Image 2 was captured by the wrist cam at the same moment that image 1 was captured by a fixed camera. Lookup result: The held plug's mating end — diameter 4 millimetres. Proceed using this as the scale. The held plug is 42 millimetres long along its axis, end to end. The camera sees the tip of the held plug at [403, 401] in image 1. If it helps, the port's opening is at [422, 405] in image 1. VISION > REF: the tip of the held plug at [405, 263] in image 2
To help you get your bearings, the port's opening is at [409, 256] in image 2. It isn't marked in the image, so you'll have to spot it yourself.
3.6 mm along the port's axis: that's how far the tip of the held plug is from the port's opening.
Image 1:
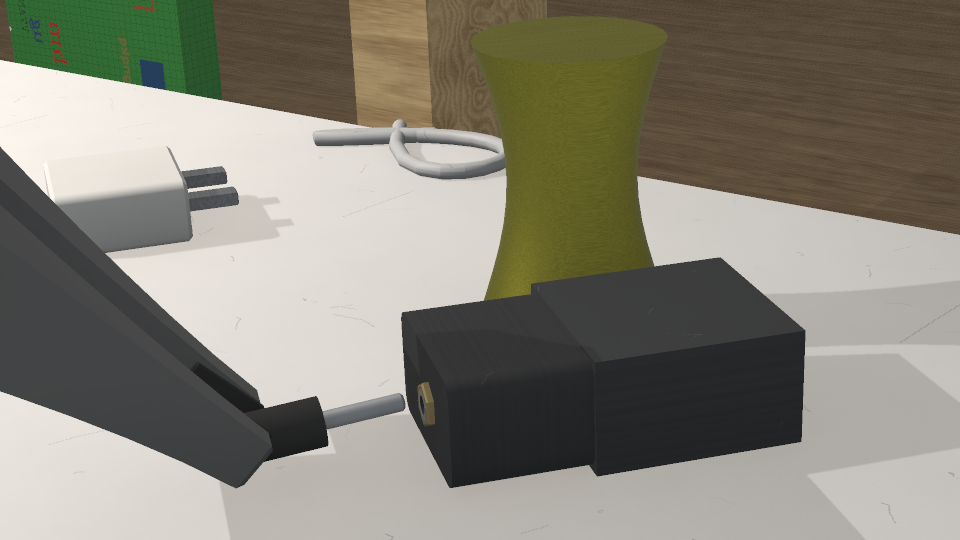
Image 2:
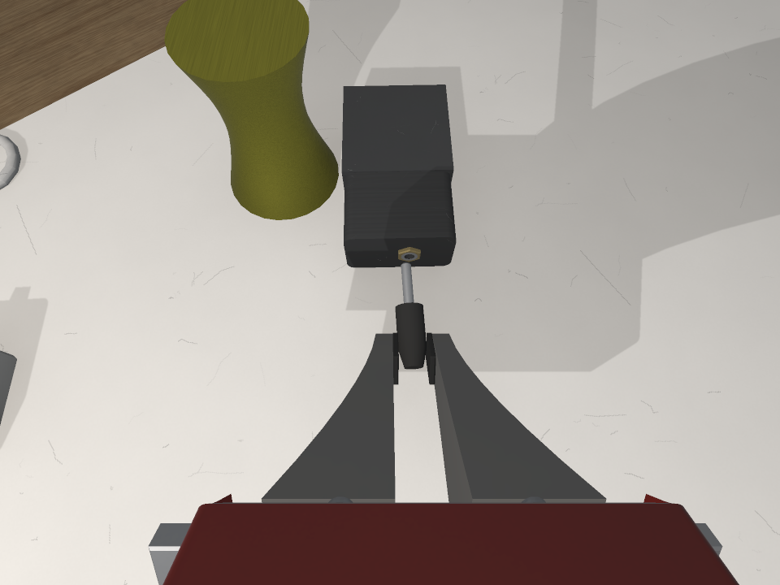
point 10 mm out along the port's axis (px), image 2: [410, 279]
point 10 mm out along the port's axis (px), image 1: [376, 412]
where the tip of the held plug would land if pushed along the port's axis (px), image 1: [420, 398]
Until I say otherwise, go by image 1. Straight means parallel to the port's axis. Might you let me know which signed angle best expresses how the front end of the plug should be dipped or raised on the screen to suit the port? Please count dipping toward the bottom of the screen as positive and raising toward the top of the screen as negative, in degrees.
+5°
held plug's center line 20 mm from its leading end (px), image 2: [409, 311]
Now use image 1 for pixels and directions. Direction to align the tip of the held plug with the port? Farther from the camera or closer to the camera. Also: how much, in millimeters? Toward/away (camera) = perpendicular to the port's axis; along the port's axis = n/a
1 mm closer
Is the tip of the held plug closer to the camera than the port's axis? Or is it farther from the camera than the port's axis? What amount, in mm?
1 mm farther
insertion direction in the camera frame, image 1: [0.97, -0.13, 0.23]
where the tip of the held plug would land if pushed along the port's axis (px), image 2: [405, 255]
